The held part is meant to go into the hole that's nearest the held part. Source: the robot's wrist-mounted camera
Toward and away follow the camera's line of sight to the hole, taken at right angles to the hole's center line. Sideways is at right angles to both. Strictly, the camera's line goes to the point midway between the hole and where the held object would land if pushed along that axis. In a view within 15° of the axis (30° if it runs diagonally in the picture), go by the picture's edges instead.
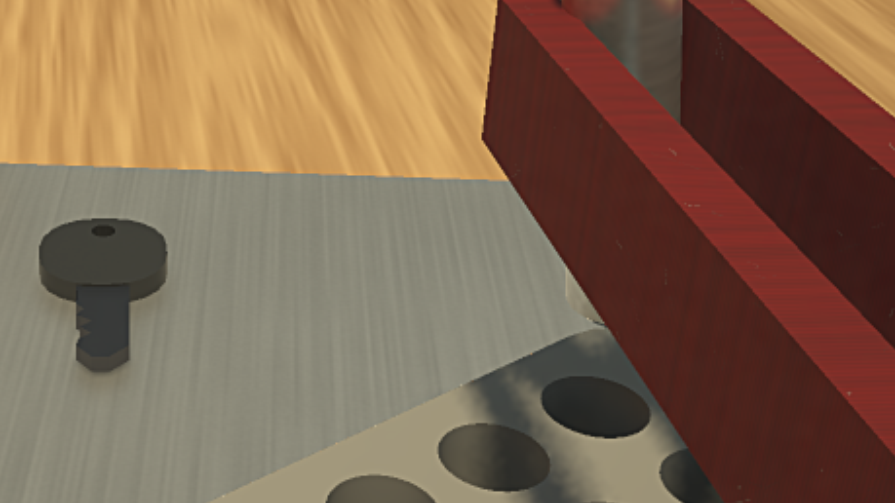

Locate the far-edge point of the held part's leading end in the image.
(622, 288)
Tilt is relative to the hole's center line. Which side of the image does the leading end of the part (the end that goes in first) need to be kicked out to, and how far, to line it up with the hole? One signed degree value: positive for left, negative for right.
6°
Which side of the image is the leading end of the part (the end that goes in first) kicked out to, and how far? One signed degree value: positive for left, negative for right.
-6°
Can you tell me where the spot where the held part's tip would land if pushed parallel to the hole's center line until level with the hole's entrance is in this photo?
(604, 421)
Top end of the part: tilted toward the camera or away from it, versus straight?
Toward
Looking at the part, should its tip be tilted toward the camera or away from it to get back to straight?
toward
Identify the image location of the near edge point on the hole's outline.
(590, 436)
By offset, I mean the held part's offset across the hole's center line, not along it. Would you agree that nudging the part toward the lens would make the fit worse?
Yes
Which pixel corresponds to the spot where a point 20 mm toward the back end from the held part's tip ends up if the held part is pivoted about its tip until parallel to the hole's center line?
(641, 154)
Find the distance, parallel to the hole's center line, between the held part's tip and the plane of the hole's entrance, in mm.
16.0 mm
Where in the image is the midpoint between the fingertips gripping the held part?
(600, 61)
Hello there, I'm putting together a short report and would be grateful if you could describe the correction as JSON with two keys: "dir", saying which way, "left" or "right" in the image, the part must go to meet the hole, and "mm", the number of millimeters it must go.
{"dir": "left", "mm": 1.3}
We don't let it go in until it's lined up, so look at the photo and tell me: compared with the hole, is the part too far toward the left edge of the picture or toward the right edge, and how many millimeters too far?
Toward the right edge, 1.3 mm
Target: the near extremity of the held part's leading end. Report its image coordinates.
(617, 329)
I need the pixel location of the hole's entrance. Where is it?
(595, 406)
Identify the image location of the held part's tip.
(620, 308)
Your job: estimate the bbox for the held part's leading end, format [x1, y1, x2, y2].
[581, 288, 659, 329]
